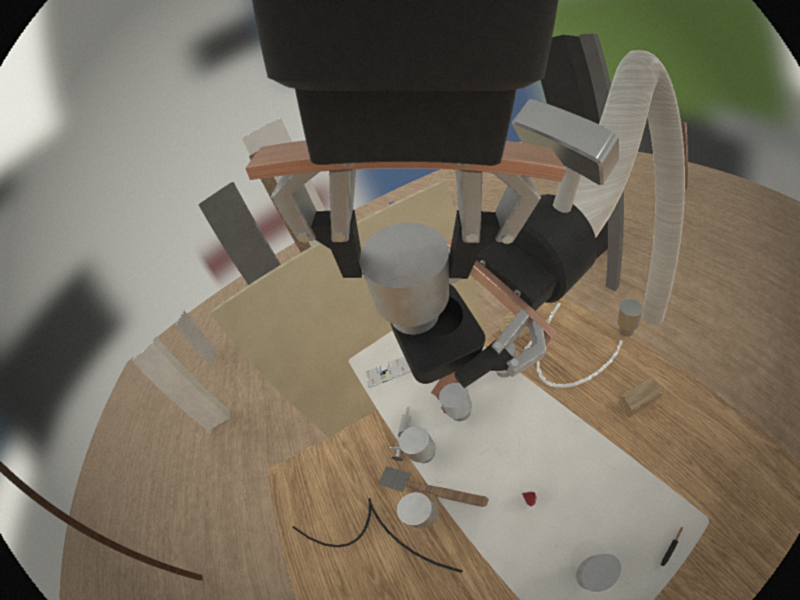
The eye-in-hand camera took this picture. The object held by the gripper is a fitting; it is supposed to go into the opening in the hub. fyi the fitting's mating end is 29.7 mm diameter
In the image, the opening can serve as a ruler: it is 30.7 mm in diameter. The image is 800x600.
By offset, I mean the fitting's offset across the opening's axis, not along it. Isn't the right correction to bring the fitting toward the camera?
No
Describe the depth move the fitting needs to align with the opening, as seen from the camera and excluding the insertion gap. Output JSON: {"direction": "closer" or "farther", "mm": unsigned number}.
{"direction": "farther", "mm": 3.6}
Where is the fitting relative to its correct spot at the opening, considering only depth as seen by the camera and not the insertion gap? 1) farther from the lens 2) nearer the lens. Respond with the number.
2
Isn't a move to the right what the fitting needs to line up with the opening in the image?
Yes
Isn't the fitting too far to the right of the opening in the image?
No
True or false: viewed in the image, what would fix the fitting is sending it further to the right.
True
